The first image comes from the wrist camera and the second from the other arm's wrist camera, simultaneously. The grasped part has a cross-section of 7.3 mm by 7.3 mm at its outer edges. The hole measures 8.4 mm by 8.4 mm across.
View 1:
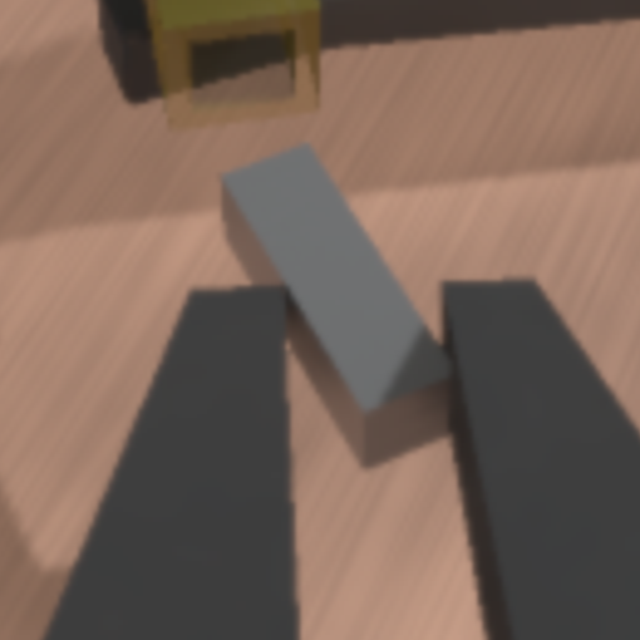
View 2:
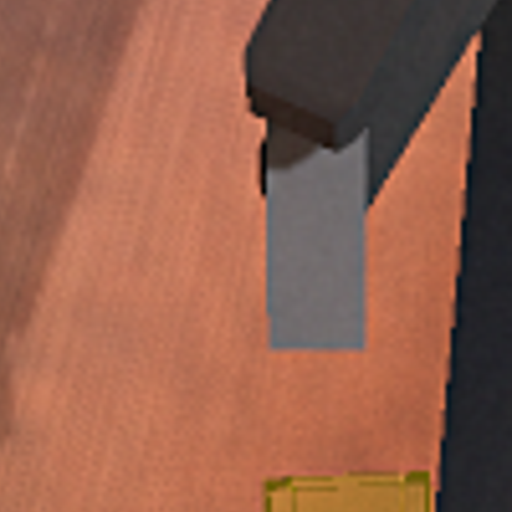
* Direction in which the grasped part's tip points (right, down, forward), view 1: [-0.43, -0.64, 0.64]
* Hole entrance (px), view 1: (243, 71)
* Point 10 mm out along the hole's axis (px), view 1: (263, 169)
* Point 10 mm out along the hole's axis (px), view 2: (341, 351)
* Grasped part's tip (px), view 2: (317, 345)
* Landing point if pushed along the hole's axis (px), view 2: (322, 482)
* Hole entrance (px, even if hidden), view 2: (346, 481)
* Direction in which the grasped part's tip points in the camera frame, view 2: [0.00, 0.98, 0.22]
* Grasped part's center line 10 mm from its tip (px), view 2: (316, 214)
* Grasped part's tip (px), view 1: (265, 190)
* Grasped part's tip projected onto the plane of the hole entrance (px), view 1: (243, 86)

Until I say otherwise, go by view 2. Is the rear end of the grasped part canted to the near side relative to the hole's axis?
Yes

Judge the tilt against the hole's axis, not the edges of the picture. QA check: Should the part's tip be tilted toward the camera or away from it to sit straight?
The tip should be tilted 16° toward the camera.
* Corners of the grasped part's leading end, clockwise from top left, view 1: (220, 175), (307, 142), (309, 204), (223, 237)
